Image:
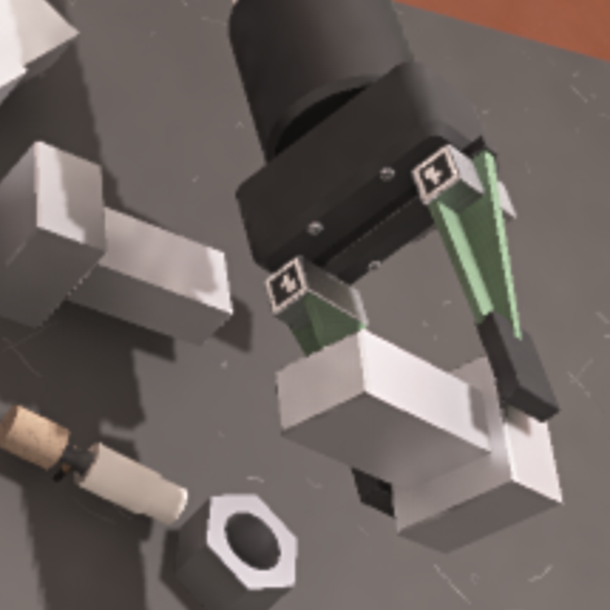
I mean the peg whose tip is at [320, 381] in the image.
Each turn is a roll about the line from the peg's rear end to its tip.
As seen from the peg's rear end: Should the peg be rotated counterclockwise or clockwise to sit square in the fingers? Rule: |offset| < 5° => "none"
Clockwise
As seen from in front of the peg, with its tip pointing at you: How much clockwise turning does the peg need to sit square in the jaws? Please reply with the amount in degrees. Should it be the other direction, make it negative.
-12
